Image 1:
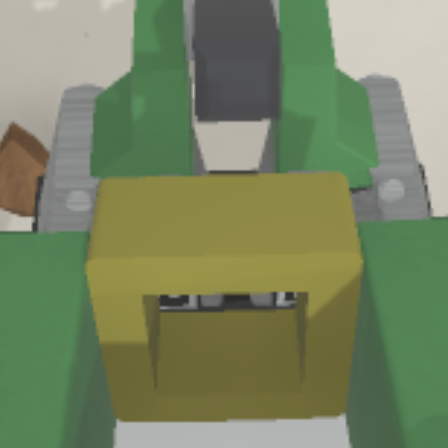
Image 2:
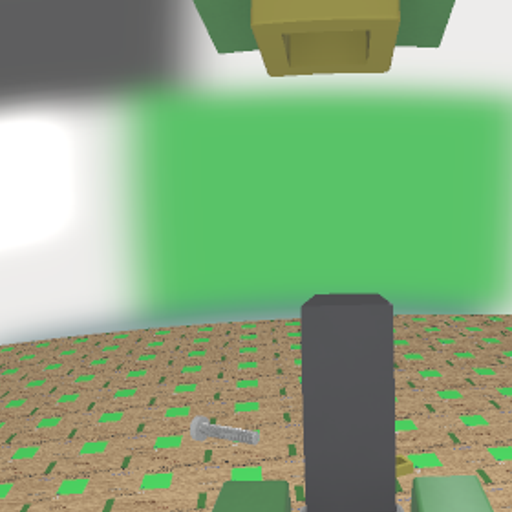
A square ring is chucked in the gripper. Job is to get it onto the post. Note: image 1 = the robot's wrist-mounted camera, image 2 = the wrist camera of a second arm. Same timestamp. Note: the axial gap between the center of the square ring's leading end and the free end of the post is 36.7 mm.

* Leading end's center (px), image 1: (225, 263)
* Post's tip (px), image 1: (238, 87)
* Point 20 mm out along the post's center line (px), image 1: (244, 167)
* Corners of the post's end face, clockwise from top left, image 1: (206, 60), (268, 58), (268, 114), (208, 116)
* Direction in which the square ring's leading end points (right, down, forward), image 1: [-0.03, -0.60, 0.80]
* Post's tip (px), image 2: (346, 298)
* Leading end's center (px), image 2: (327, 49)
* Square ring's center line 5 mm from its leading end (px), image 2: (326, 20)
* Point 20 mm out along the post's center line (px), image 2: (344, 149)
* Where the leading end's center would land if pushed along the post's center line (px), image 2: (328, 299)
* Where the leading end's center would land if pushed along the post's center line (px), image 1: (219, 86)
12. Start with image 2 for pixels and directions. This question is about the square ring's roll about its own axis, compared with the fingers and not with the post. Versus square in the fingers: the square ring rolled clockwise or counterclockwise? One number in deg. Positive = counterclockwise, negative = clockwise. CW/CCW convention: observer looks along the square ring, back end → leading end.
0
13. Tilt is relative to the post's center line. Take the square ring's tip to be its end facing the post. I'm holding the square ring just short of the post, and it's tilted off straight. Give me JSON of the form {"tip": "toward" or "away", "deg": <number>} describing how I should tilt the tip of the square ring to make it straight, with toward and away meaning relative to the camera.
{"tip": "toward", "deg": 9}
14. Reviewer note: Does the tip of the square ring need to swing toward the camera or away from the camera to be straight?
The tip needs to swing 9° toward the camera.
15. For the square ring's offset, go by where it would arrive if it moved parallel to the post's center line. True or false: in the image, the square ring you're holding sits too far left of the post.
True
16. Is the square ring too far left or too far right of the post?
left
